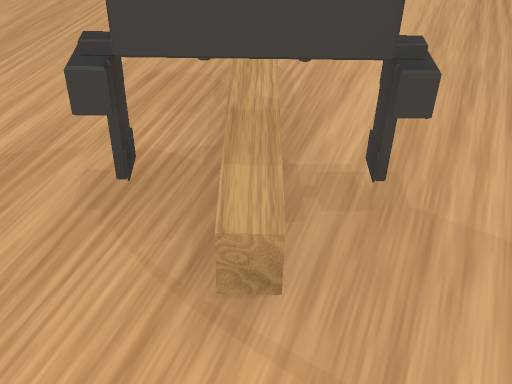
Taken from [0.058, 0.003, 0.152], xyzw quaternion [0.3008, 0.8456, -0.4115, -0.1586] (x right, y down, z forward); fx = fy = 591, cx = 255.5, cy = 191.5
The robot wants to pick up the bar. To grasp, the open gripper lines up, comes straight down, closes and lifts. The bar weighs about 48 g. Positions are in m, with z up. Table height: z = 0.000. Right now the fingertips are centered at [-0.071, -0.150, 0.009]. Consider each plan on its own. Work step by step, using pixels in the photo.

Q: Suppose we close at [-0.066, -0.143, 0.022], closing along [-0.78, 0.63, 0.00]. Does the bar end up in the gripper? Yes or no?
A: Open fingertips: [128, 154] and [379, 156]
Their height above the table: 0.022 m
Way in: clear.
The fingers overlap it by 0.005 m from their tips.
Width at the pads: 0.022 m
Once gripped, the pads press on it head-on.
Weight: about 48 g
Center of mass: [252, 155], 0.013 m horizontally from the middle of where it's gripped
The pads can hold that.
Answer: Yes

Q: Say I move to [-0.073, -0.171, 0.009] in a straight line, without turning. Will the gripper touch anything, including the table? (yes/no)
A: Path of the gripper's tip: [251, 169] to [224, 146]
Height above the table: 0.009 m to 0.009 m
Nothing is in the way.
Answer: no

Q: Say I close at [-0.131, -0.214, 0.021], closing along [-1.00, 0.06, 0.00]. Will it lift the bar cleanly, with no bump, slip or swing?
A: Open fingertips: [182, 78] and [333, 34]
Their height above the table: 0.021 m
Way in: clear.
The fingers overlap it by 0.007 m from their tips.
They only catch its edge, so the first finger pushes it aside.
Answer: No

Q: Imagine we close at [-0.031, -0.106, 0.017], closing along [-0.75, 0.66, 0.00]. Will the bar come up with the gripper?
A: Open fingertips: [93, 250] and [393, 260]
Their height above the table: 0.017 m
Way in: clear.
The fingers overlap it by 0.010 m from their tips.
Width at the pads: 0.021 m
Once gripped, the pads press on it head-on.
Weight: about 48 g
Center of mass: [252, 155], 0.061 m horizontally from the middle of where it's gripped
The pads can hold that.
Answer: Yes
